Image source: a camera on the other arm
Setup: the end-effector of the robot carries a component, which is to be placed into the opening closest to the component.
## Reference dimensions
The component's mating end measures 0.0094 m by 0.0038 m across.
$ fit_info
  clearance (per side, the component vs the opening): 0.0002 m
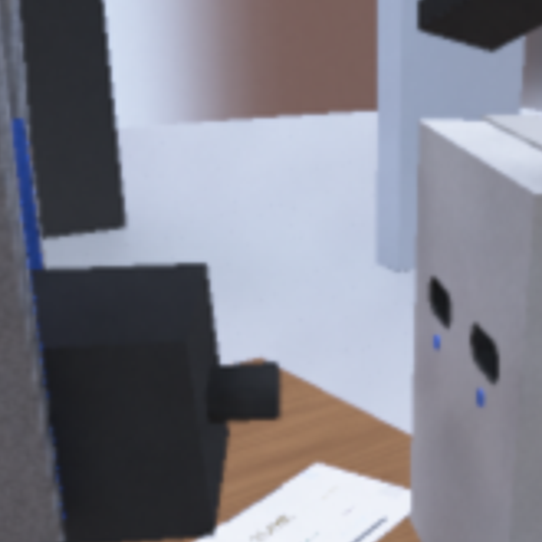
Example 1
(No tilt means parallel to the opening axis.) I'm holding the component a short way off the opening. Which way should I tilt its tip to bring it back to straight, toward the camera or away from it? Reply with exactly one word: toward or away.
away
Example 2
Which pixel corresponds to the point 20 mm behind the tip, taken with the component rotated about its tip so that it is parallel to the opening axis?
[76, 403]
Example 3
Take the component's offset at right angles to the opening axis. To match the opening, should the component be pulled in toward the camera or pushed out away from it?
Pulled in
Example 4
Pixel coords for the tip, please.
[279, 389]
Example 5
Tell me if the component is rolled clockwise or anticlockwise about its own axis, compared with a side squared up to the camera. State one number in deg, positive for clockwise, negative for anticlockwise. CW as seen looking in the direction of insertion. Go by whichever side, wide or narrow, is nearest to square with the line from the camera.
24.5
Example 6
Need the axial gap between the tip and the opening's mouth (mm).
22 mm
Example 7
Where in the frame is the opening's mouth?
[484, 353]
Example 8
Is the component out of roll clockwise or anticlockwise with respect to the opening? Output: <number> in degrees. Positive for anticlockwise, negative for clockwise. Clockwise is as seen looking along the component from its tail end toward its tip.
-1.8
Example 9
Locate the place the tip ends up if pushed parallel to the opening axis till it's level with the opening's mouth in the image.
[476, 376]
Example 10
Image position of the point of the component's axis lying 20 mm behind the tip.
[81, 401]
